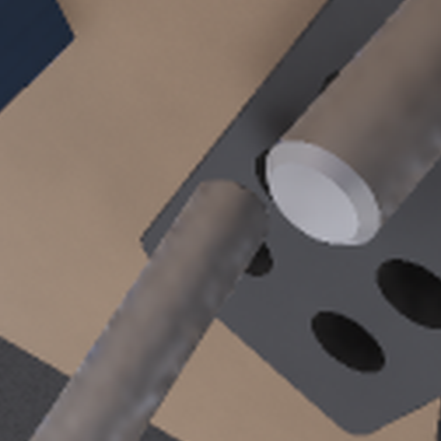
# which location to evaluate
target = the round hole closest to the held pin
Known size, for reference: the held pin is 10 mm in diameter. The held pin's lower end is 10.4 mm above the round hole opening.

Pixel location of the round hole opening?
[294, 186]
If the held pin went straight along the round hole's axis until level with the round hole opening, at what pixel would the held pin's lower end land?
[288, 145]
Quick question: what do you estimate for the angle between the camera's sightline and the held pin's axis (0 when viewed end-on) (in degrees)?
59
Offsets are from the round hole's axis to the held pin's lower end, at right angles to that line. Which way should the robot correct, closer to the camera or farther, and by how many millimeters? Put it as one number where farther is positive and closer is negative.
+5.7 mm
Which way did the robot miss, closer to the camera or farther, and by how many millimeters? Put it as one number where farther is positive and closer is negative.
-5.7 mm
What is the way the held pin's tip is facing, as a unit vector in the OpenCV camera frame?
[0.53, -0.78, 0.33]
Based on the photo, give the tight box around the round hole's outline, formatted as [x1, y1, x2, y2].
[254, 148, 334, 221]
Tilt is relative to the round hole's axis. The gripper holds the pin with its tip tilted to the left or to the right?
The tip is tilted to the left.
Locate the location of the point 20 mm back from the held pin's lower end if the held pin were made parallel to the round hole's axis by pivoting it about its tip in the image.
[133, 318]
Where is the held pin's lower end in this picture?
[237, 202]
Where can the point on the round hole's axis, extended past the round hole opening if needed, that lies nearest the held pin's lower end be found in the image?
[245, 241]
